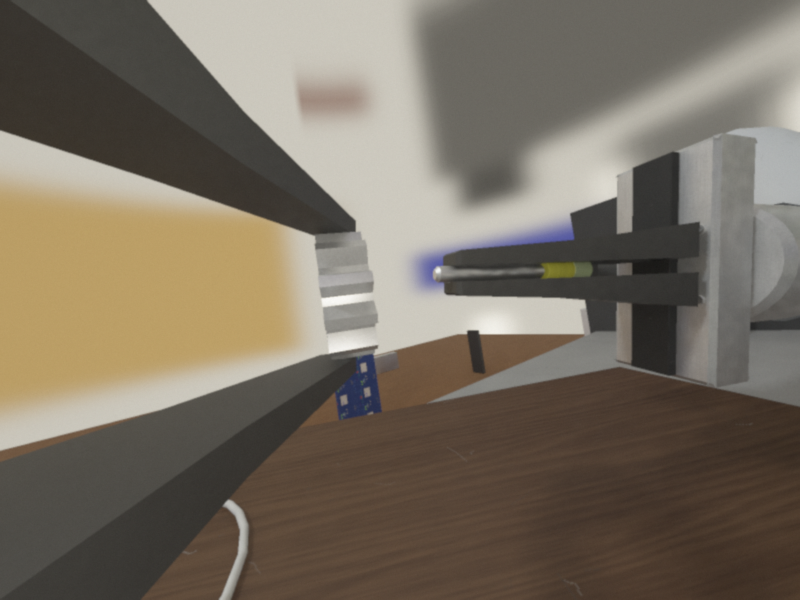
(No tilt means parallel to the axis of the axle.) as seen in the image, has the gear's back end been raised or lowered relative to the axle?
it's been lowered.

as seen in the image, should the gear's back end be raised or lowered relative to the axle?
it should be raised.

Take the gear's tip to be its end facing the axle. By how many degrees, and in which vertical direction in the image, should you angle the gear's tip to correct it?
4° down

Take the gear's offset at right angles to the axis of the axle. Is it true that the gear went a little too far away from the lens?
Yes

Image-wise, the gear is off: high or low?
Low

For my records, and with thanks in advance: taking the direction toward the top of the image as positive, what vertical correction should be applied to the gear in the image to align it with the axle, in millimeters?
+6.7 mm
